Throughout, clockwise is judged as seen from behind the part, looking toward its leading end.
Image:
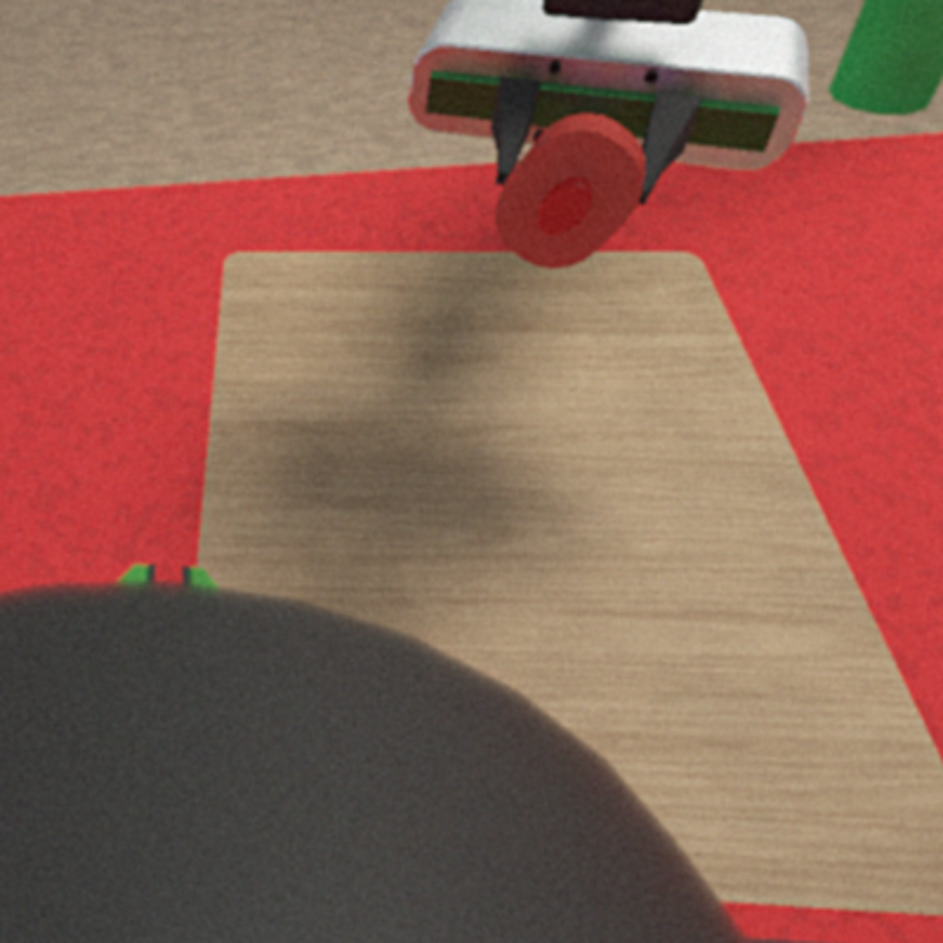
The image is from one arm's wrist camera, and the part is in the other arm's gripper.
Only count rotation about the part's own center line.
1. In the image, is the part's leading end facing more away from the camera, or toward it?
Toward

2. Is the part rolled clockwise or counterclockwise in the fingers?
Counterclockwise

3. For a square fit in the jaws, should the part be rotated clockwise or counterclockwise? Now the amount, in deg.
Clockwise, 28°
